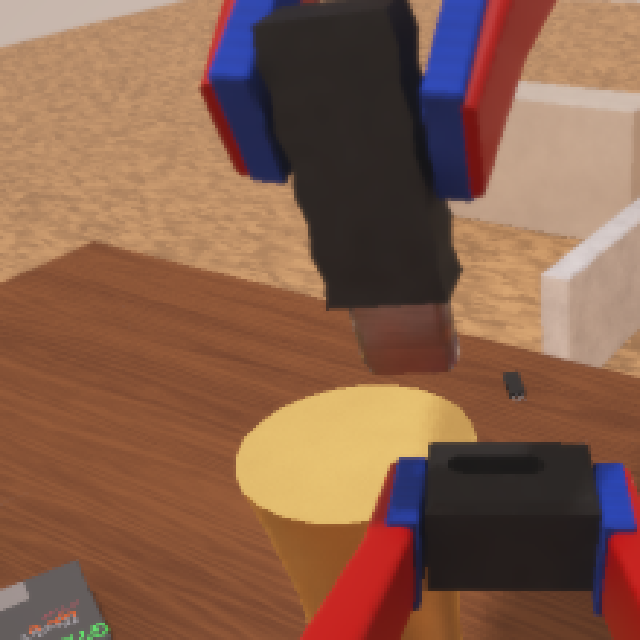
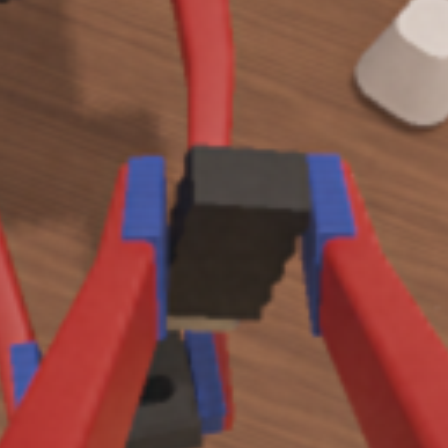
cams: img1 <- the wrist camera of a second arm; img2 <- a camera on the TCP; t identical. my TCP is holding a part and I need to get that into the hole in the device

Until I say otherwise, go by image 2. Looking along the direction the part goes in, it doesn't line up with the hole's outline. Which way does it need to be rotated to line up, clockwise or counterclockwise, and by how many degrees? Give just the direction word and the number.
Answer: counterclockwise 11.5
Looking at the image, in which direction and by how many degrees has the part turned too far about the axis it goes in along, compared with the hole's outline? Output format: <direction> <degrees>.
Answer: clockwise 11.5
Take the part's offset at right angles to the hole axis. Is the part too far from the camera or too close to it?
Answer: Too far from the camera, by 5.5 mm.
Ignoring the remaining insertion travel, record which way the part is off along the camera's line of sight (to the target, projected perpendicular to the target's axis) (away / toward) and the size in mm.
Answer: Away, 5.5 mm
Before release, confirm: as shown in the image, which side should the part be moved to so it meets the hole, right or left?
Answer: Left
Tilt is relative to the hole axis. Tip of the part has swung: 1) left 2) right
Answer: 1
